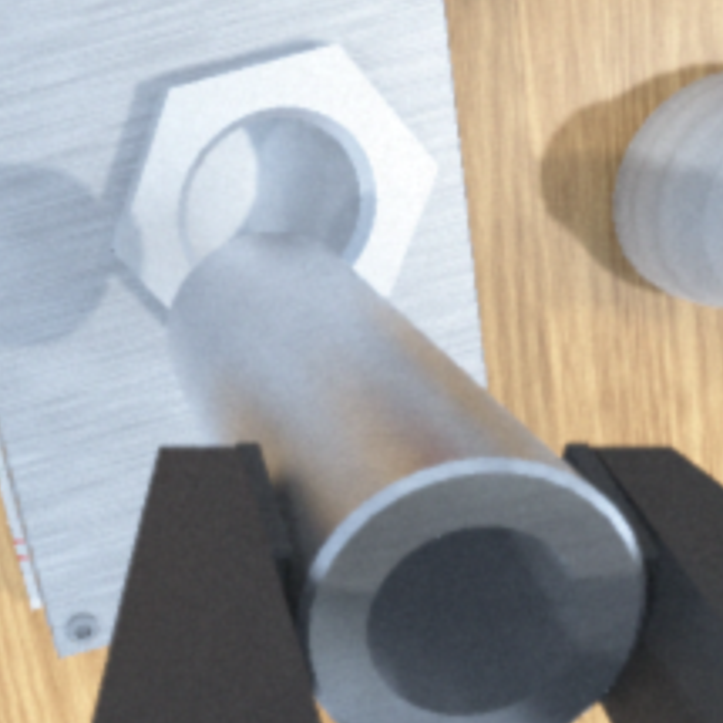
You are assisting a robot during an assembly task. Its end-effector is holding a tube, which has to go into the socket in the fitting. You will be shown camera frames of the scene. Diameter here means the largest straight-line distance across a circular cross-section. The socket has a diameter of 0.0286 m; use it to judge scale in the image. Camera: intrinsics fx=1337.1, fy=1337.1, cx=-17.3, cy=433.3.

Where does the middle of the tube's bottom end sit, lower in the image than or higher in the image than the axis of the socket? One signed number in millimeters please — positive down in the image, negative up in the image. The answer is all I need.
11.0

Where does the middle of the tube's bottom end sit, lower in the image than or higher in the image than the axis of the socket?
Lower

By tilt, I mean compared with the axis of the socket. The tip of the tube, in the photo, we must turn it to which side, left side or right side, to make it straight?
left

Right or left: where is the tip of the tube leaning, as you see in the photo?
right

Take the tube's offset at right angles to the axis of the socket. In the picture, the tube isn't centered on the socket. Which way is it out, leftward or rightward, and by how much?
Leftward, 9.9 mm

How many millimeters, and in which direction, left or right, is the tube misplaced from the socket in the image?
9.9 mm, left
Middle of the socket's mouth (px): [277, 211]
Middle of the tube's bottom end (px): [267, 331]
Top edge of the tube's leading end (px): [274, 231]
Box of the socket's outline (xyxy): [189, 120, 365, 298]
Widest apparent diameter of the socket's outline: 186 px
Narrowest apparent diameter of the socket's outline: 167 px
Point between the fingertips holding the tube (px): [395, 515]
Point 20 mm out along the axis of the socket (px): [320, 238]
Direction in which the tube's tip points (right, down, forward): [0.00, -0.35, 0.94]
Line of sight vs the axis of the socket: 21.4°
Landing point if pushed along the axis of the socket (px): [212, 280]
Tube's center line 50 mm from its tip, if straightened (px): [410, 463]
